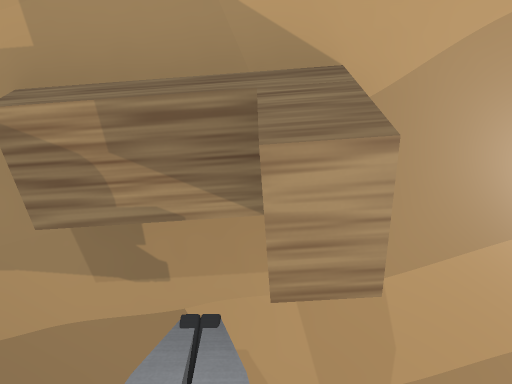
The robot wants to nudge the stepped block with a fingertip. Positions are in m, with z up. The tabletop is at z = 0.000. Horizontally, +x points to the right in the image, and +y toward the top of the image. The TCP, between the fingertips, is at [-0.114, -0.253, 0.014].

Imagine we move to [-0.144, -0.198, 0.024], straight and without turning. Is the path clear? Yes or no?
Yes

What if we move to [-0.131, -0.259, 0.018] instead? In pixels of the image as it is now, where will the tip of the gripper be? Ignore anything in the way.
[143, 348]
